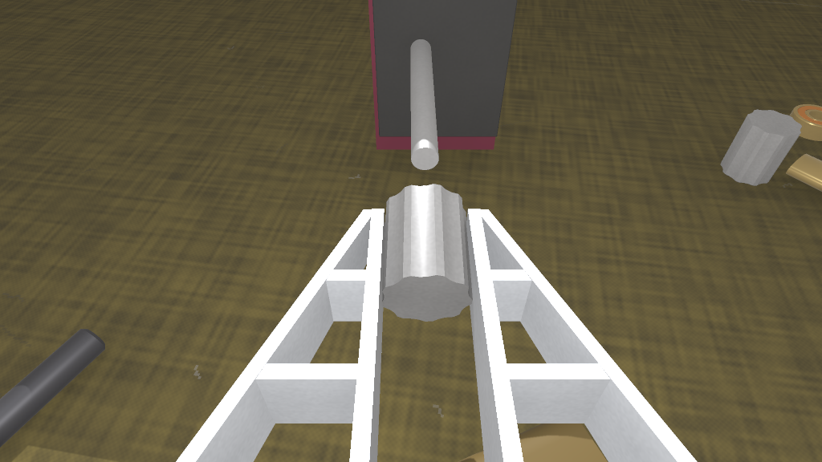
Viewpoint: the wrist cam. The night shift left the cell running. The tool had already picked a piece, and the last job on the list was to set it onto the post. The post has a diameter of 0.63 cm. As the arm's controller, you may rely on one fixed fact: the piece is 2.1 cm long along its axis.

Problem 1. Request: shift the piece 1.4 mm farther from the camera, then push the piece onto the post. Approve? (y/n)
No. That move goes the wrong way. Swing the piece's back end 7 deg closer to the camera, pivoting on its leading end. Shift the piece 1.4 mm closer to the camera. Then push it straight on.
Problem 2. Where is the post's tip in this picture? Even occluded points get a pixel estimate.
[424, 159]
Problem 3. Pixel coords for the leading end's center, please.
[425, 210]
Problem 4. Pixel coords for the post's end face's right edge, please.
[438, 158]
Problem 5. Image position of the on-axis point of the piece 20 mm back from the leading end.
[426, 293]
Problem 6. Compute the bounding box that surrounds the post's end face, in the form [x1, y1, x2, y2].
[411, 147, 438, 169]
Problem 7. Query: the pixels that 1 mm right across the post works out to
4.4
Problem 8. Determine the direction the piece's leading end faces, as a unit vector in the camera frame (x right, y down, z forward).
[0.01, -0.79, 0.61]
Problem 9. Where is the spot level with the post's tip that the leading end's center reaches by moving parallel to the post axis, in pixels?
[423, 164]
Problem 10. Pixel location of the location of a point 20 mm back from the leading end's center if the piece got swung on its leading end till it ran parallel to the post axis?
[427, 285]
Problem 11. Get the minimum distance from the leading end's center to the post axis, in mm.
1.5 mm
